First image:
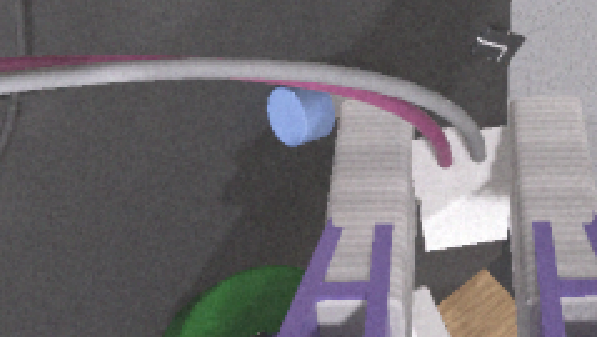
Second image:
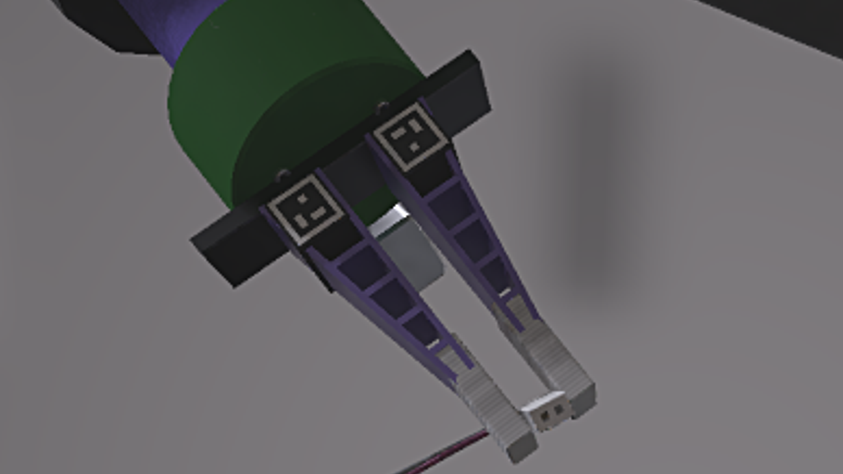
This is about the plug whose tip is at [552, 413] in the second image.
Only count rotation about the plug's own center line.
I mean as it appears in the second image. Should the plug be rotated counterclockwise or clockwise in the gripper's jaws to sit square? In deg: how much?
counterclockwise, 9 degrees

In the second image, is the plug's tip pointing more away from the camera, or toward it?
toward

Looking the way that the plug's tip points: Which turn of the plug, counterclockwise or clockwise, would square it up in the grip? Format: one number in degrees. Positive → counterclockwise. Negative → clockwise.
-9
